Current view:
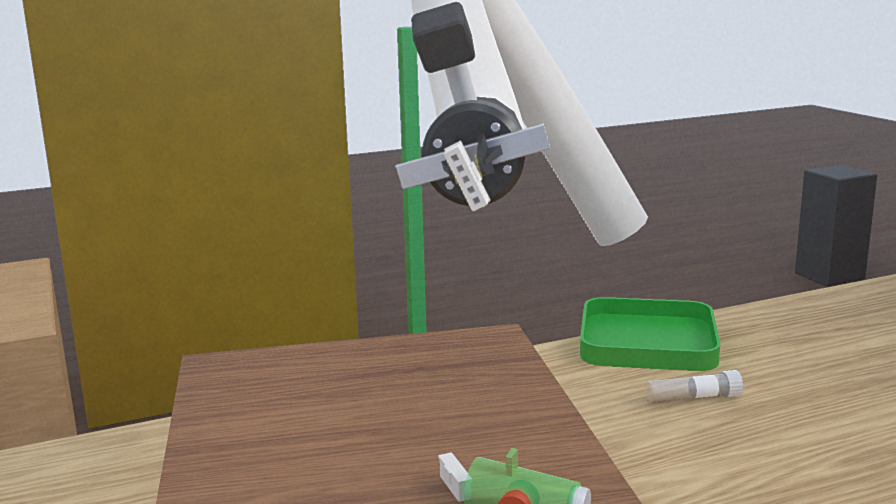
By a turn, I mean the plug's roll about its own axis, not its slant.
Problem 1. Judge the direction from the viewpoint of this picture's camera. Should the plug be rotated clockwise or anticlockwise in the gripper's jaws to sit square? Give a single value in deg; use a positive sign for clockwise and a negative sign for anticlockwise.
11
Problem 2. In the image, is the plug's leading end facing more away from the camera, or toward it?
Toward
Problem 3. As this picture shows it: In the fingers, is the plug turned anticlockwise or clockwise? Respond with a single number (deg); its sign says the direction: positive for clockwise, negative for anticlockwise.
-11
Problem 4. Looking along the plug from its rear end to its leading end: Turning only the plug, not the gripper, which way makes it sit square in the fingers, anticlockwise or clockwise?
Anticlockwise
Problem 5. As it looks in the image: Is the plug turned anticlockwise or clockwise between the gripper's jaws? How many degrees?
Anticlockwise, 11 deg
